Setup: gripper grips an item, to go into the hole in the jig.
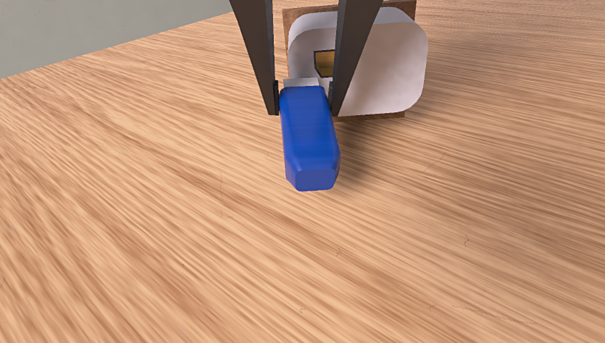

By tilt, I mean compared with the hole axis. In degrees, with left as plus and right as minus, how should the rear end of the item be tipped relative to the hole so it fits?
+3°
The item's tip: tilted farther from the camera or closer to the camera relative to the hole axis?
Closer
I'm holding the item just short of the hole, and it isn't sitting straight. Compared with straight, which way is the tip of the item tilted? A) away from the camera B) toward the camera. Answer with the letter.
B
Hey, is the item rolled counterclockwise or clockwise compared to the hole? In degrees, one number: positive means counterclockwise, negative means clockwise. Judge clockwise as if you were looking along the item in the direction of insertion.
-4
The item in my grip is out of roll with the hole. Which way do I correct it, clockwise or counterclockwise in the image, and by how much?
Counterclockwise, by 4°.
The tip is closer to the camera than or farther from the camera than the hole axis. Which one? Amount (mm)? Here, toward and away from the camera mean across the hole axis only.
Farther, 7 mm
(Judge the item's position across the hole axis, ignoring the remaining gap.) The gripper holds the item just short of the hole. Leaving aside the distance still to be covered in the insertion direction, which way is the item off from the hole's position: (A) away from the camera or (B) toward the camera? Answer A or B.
A
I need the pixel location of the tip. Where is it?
[299, 87]
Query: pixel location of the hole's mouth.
[333, 63]
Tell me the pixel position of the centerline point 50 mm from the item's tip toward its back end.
[315, 180]
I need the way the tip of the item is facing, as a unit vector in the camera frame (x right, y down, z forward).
[-0.10, -0.74, 0.66]
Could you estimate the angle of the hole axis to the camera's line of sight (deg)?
20 degrees
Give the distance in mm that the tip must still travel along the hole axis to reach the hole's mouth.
1 mm
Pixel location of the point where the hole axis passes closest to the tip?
[334, 64]
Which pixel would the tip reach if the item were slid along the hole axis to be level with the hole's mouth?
[299, 86]
